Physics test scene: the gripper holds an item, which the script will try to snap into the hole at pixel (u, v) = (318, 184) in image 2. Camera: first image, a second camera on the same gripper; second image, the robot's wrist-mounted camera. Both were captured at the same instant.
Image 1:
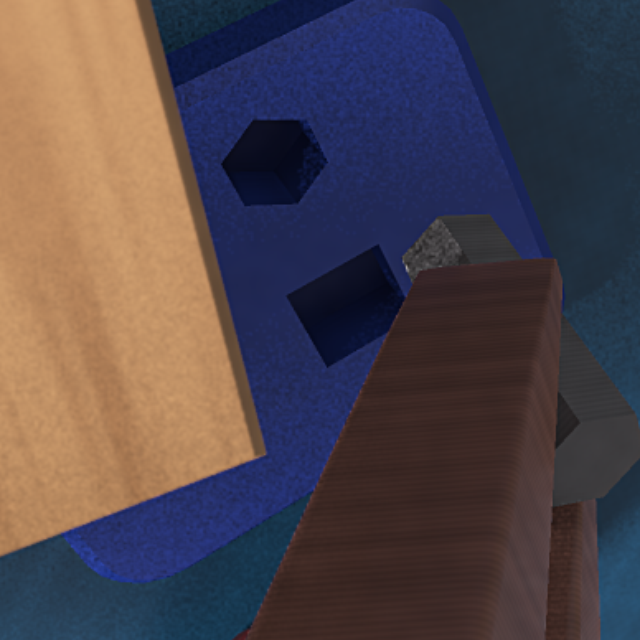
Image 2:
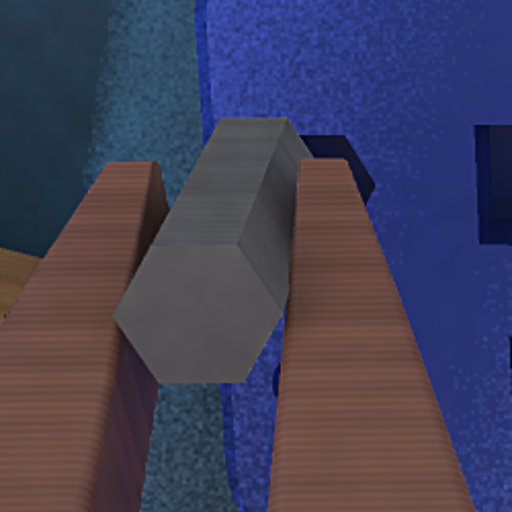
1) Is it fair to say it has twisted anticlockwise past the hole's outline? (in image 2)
No
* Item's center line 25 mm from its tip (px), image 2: [209, 286]
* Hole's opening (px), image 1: [275, 162]
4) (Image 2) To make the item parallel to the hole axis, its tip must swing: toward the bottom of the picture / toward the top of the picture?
Down
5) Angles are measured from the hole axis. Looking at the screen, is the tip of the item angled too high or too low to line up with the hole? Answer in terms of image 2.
Too high
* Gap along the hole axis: 28.9 mm
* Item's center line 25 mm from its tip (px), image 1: [566, 422]
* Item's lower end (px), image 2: [256, 173]
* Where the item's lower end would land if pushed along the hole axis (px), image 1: [355, 144]
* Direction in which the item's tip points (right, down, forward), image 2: [0.00, -0.22, 0.98]
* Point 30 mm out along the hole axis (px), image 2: [227, 279]
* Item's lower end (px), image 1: [452, 254]
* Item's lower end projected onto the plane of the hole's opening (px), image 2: [339, 99]
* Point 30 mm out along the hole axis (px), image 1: [366, 285]
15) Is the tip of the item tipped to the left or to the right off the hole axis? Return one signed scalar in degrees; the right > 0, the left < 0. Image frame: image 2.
-9
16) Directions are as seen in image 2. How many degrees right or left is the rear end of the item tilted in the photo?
9° right.
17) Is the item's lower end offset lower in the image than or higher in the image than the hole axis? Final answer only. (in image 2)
Higher
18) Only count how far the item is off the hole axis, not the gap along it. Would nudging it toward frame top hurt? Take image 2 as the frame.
Yes
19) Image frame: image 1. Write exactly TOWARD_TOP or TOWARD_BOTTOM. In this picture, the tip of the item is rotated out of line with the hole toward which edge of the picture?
TOWARD_TOP
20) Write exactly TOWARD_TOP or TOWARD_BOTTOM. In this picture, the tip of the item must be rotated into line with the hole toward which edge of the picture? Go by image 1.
TOWARD_BOTTOM
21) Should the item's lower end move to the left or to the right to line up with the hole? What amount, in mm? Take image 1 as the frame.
Left, 9.2 mm
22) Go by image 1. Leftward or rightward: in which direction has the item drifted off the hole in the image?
Rightward
